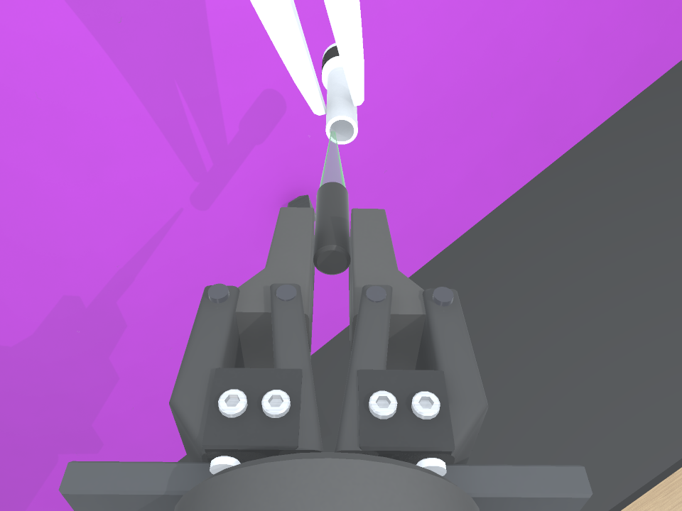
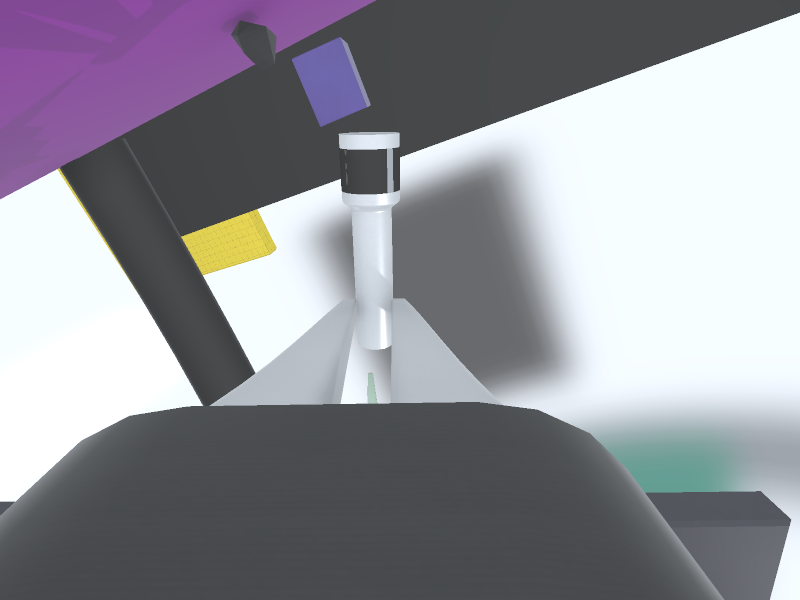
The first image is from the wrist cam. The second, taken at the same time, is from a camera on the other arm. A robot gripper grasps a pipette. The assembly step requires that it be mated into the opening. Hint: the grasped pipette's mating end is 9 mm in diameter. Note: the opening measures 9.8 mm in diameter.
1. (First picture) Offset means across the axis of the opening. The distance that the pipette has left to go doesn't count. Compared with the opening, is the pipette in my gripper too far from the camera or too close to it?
It's too close to the camera.
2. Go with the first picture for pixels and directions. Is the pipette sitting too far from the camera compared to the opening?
No
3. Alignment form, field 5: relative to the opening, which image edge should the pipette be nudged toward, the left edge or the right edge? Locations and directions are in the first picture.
Right edge
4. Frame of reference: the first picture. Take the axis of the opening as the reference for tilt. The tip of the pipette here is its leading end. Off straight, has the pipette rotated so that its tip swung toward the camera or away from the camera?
Away from the camera
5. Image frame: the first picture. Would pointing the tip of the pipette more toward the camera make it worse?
No
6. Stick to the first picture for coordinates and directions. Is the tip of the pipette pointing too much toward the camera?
No
